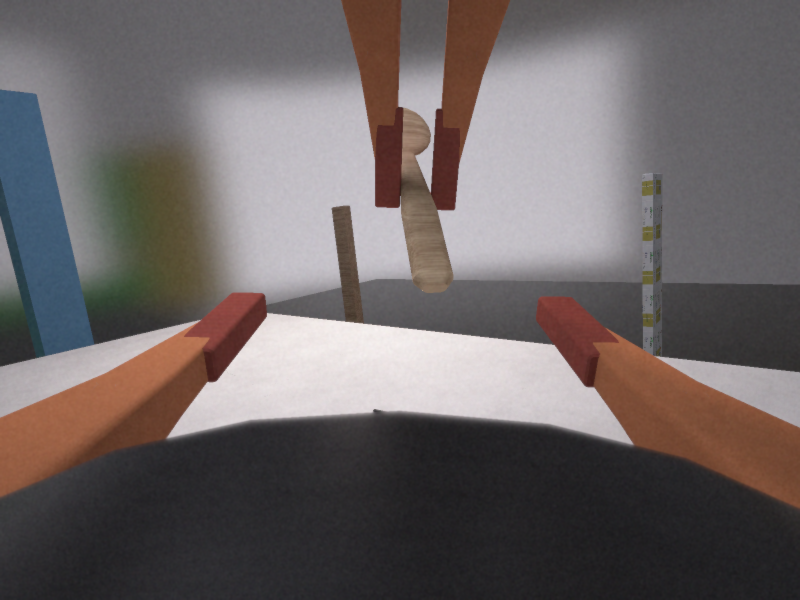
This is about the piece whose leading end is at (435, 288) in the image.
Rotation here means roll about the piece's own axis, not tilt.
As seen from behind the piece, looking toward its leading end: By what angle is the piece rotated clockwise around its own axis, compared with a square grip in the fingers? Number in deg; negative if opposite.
-4
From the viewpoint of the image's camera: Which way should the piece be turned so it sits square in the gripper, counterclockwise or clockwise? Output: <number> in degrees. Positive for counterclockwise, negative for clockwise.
4
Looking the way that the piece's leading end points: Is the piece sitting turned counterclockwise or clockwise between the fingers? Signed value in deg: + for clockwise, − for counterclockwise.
-4
